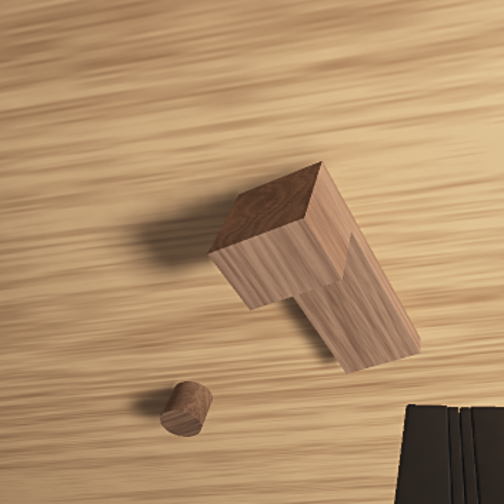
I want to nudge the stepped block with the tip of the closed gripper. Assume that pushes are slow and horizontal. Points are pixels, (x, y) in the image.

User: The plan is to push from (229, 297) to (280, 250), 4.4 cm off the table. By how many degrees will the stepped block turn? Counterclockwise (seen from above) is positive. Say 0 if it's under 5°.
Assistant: -28
